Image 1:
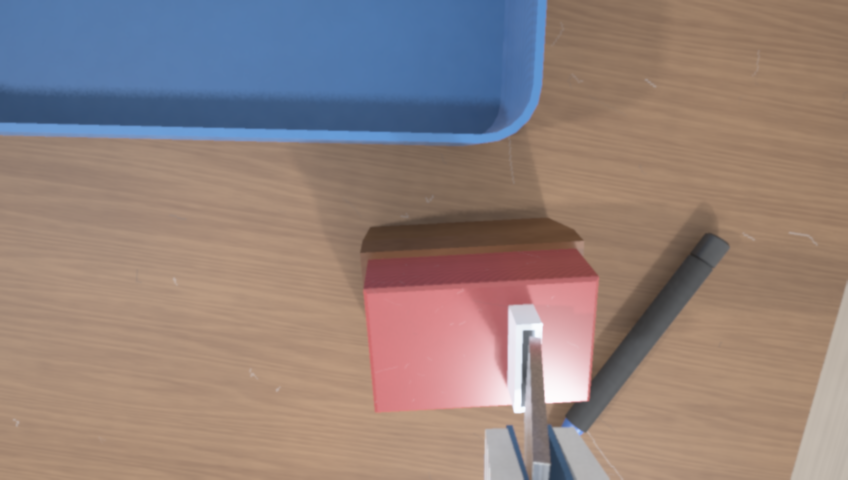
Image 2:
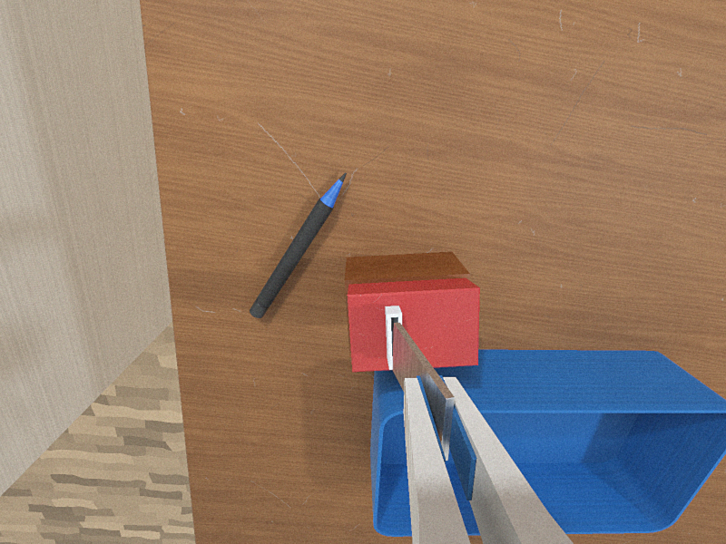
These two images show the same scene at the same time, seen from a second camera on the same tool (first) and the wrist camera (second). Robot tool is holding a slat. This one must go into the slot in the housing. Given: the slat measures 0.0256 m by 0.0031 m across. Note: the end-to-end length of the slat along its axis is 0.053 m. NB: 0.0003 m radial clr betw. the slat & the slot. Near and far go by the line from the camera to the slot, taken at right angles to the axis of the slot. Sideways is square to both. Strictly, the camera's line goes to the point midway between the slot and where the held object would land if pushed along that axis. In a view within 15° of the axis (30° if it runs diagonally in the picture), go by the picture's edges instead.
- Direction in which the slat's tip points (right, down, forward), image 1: [0.18, -0.26, 0.95]
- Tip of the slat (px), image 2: [395, 346]
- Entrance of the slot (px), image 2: [395, 342]
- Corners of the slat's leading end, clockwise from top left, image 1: [529, 336], [540, 337], [535, 419], [524, 417]
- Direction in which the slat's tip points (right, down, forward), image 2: [-0.22, -0.29, 0.93]
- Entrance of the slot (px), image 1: [527, 369]
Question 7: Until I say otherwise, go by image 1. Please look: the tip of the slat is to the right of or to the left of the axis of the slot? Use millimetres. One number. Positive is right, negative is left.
0
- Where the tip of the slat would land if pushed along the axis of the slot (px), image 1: [528, 369]
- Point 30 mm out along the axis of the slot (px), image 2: [403, 374]
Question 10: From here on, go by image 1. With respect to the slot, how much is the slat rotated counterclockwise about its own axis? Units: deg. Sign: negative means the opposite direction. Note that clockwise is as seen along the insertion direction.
-2
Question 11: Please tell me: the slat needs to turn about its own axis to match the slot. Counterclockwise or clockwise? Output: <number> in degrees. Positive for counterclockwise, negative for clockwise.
2
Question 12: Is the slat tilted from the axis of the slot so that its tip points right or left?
Right
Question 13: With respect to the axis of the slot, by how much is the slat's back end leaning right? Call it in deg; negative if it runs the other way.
-9
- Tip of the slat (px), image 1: [532, 378]
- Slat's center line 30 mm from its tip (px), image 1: [534, 445]
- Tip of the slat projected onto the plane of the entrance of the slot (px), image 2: [394, 342]
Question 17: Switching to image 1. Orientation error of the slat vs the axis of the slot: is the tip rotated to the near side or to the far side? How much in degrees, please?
Far side, 10°
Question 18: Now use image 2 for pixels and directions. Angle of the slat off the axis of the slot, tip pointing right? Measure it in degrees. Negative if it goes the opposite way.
-10
